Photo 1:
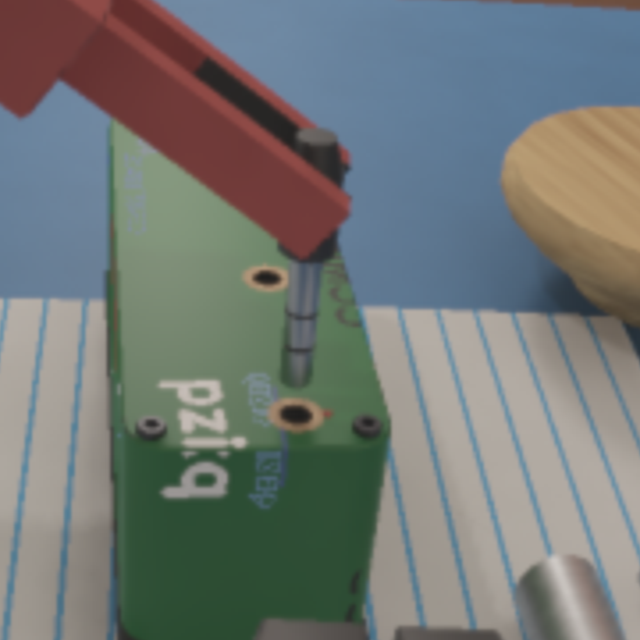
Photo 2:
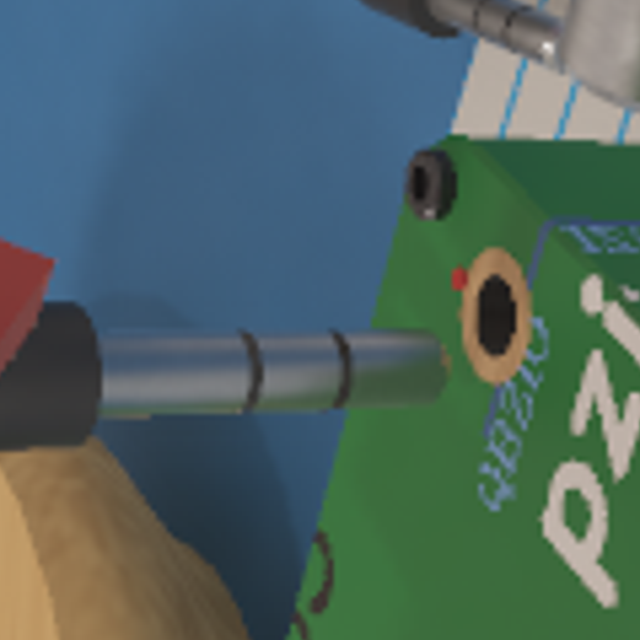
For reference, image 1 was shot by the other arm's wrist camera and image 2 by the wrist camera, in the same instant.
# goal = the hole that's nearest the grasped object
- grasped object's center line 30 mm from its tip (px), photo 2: x=71, y=375
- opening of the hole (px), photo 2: x=495, y=316
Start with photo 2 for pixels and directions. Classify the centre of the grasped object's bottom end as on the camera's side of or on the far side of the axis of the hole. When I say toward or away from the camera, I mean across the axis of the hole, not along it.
far side
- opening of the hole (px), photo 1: x=295, y=414
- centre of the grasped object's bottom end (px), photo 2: x=436, y=367
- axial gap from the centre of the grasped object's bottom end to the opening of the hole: 4.1 mm
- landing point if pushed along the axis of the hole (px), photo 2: x=480, y=366
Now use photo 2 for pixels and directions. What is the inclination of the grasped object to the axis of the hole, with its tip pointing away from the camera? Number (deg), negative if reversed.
0
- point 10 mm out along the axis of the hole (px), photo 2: x=383, y=317
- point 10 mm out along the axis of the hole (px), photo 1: x=299, y=372
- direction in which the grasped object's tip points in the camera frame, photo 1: [-0.04, 0.79, 0.62]
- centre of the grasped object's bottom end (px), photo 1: x=295, y=383
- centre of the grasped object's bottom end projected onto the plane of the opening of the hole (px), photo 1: x=293, y=400
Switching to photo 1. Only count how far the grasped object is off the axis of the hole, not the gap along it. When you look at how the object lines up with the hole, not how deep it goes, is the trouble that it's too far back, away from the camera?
Yes
